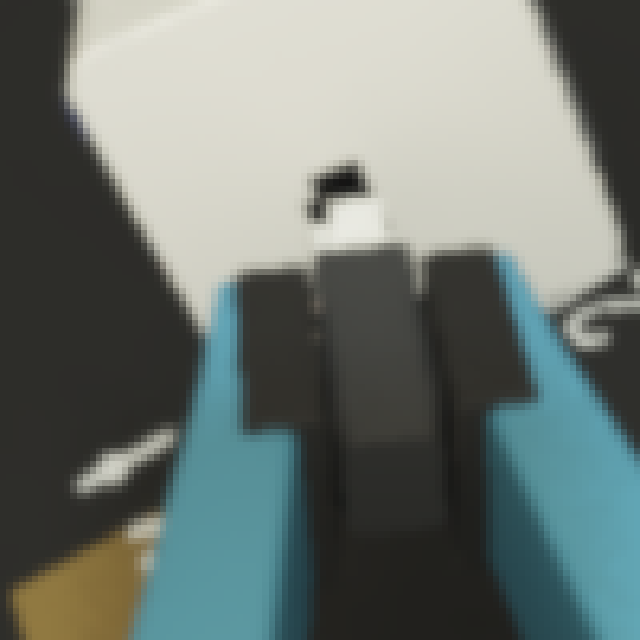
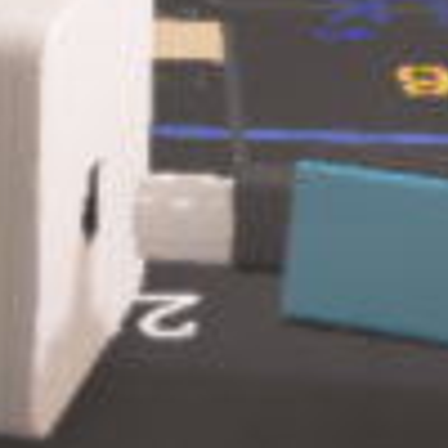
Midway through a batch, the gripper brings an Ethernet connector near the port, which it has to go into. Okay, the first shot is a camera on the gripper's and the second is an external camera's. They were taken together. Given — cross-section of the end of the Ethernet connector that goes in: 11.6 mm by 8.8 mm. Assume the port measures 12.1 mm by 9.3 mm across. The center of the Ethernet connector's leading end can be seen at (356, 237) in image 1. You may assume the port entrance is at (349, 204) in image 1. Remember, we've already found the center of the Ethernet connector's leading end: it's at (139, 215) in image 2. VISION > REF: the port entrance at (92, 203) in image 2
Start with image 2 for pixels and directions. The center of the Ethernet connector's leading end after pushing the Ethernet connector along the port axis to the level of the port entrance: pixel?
(92, 208)
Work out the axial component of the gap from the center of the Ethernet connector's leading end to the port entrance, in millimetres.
7.3 mm
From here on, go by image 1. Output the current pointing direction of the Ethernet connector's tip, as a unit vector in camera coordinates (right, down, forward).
[-0.04, -0.34, 0.94]
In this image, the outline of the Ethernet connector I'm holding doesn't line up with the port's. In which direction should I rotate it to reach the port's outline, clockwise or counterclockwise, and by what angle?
Counterclockwise, 19°.
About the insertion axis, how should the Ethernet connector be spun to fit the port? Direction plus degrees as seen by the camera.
CCW 19°
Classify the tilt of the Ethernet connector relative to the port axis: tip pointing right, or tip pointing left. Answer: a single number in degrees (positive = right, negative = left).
0
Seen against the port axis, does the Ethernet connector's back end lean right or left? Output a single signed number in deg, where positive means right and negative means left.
0
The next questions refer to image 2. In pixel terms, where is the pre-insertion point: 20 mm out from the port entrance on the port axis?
(223, 222)
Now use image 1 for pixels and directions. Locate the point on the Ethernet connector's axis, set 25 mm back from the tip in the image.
(371, 334)
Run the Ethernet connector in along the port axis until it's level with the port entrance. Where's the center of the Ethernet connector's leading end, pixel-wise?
(351, 209)
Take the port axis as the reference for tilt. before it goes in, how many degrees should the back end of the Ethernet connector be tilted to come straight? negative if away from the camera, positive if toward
-5°
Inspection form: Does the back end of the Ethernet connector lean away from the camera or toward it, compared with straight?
The back end leans 5° toward the camera.
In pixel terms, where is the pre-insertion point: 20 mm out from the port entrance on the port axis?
(363, 286)
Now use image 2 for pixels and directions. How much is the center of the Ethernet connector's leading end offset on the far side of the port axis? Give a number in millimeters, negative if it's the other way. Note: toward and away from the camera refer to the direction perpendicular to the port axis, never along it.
0.3
